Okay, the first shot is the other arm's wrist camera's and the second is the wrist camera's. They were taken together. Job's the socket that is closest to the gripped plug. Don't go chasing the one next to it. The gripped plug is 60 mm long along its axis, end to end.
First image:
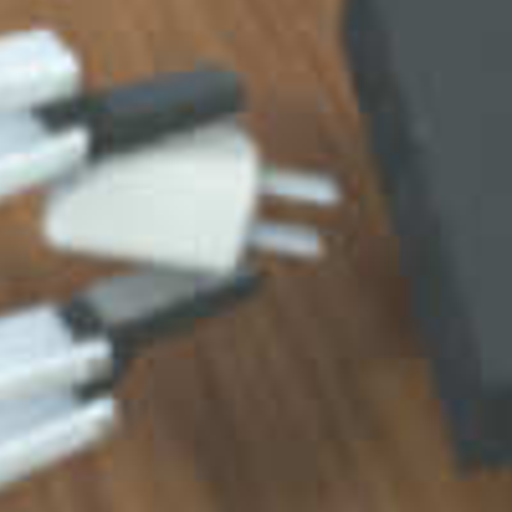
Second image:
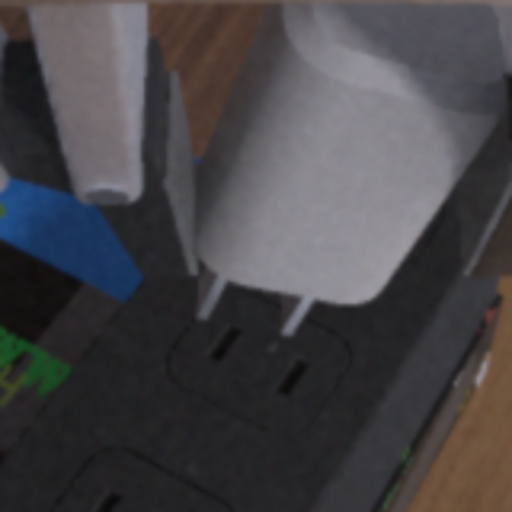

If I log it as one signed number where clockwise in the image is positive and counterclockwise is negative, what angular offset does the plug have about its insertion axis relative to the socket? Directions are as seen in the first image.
-30°
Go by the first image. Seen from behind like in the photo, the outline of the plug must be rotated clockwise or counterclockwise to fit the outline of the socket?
clockwise
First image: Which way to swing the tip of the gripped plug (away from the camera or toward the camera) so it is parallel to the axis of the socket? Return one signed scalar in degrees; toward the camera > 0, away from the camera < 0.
11
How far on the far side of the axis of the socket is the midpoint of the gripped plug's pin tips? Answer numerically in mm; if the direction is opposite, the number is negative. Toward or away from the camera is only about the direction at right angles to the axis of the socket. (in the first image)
-2
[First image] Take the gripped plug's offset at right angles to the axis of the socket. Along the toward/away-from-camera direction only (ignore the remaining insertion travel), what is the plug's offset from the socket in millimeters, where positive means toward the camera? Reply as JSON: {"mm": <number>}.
{"mm": 2}
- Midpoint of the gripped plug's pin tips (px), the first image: (326, 217)
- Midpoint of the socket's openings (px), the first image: (406, 191)
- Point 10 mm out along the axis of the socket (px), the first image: (361, 198)
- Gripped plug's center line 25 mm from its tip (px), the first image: (215, 199)
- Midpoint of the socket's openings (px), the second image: (258, 358)
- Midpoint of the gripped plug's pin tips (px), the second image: (244, 309)
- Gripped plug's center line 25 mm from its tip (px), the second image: (301, 206)
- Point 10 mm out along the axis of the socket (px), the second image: (256, 324)
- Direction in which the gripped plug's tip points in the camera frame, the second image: [-0.33, 0.57, 0.76]
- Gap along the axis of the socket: 19 mm
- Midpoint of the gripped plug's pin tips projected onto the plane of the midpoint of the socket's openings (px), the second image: (248, 375)
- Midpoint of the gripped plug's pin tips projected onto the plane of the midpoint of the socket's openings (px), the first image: (410, 205)
